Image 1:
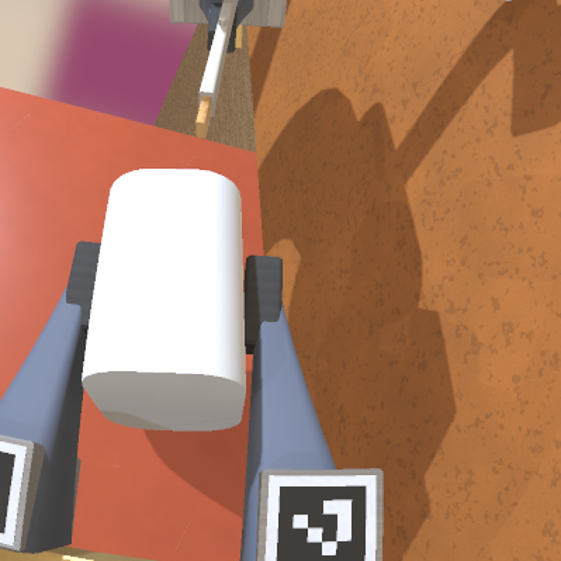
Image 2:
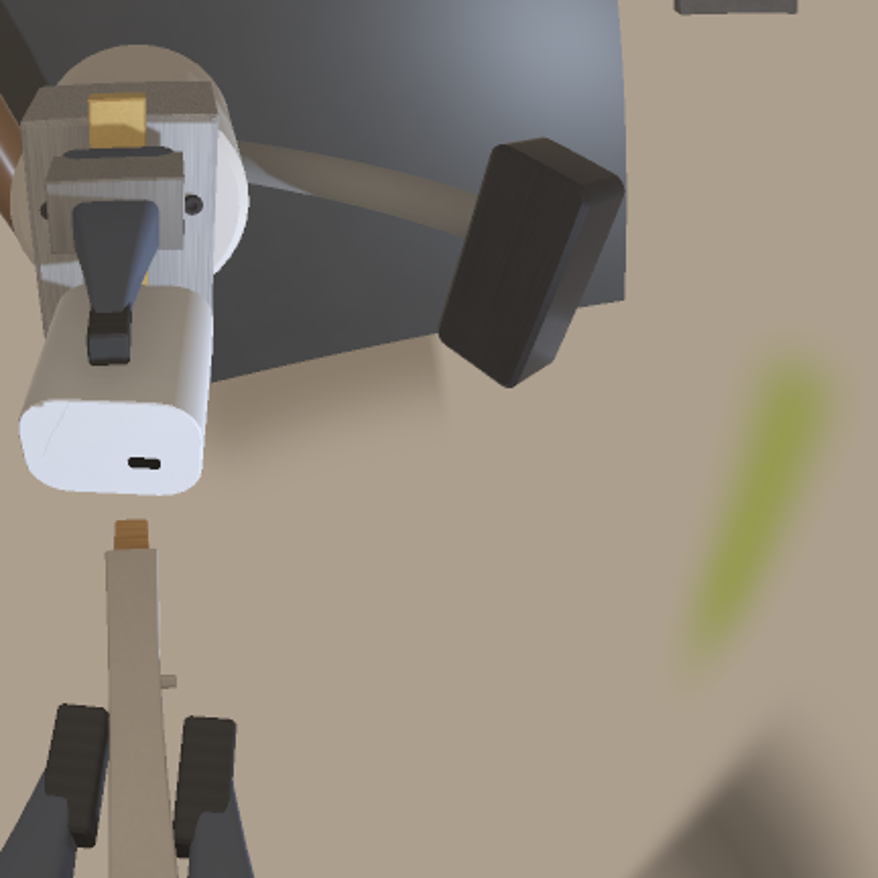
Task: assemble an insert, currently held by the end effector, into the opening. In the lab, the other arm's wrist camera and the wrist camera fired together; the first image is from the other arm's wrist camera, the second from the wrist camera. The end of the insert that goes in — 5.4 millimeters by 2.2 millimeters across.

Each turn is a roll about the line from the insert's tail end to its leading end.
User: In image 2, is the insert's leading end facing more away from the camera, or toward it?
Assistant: away
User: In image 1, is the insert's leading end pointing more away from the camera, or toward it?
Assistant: toward
